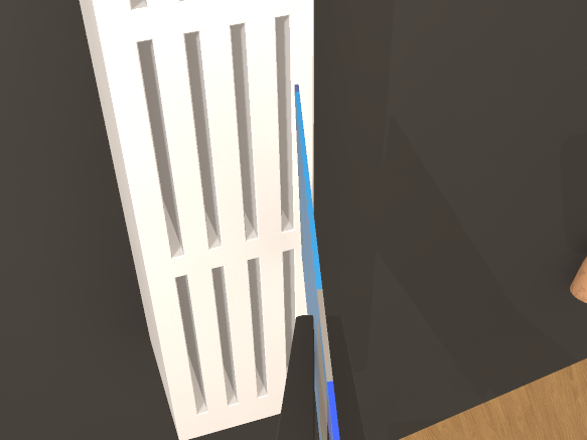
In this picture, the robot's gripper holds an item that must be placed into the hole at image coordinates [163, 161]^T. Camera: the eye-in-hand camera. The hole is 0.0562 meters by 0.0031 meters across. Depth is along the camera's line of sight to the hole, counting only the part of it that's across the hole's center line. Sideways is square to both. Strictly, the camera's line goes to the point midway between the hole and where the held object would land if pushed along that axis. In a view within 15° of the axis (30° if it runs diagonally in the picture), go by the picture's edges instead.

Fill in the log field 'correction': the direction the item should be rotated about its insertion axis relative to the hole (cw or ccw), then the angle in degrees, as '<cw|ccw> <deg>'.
cw 3

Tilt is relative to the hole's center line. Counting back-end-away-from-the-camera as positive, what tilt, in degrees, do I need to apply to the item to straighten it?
-3 degrees

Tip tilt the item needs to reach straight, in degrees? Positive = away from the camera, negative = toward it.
+3°

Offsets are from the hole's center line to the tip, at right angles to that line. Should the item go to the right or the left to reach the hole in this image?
The left

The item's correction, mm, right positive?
-26 mm

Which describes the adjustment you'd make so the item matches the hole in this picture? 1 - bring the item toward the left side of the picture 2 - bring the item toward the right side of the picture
1

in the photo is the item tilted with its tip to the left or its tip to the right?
right

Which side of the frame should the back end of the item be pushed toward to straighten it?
Right

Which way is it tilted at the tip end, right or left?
right

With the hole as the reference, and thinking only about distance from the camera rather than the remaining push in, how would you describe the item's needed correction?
Closer to the camera
